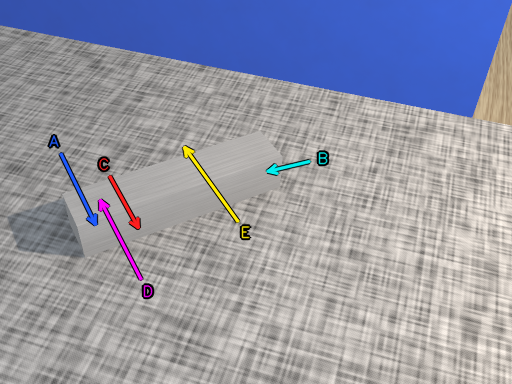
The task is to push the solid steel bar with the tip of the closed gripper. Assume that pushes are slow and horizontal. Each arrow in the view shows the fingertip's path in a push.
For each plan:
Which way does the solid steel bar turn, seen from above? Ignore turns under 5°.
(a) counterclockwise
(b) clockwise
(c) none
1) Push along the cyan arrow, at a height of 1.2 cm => c
